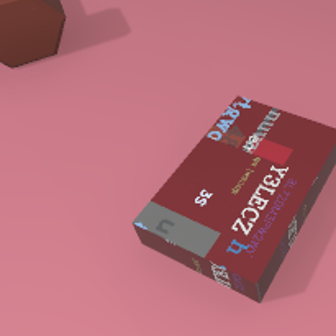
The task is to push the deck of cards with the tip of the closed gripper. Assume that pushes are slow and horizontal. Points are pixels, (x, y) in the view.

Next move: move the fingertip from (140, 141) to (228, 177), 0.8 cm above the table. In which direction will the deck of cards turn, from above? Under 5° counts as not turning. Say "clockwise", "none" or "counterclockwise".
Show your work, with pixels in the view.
In the view, it goes mostly right.
The center of mass is at (247, 184).
The push's line passes through the center of mass.
Pushing right, through the center of mass, slides it with almost no turn.
Answer: none
